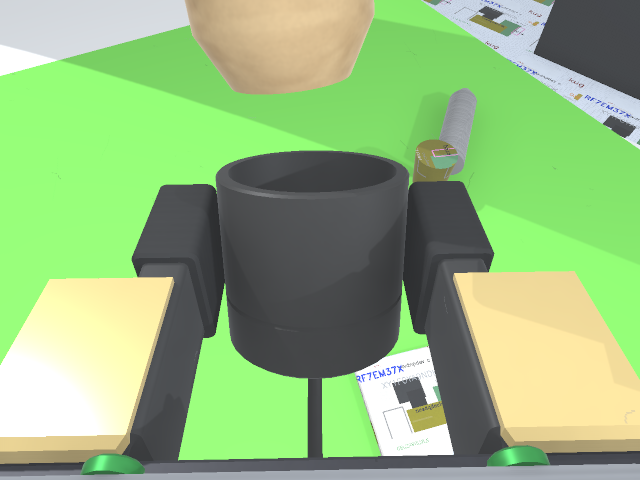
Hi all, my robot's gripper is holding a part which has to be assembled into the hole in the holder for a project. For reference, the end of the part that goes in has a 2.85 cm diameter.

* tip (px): (290, 79)
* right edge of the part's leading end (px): (350, 72)
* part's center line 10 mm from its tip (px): (282, 12)
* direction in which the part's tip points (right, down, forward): [0.10, 0.86, 0.50]
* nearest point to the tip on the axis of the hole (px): (311, 79)
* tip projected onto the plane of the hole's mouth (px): (293, 167)
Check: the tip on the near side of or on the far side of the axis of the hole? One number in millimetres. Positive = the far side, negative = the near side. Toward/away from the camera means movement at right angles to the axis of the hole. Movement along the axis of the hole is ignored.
1.7
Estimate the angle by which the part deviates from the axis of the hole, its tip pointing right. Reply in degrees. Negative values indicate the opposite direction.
6
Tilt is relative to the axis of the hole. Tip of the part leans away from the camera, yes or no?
Yes
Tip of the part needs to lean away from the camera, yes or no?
No
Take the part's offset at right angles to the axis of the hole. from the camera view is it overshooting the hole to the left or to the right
to the left
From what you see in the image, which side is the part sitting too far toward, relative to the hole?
The left
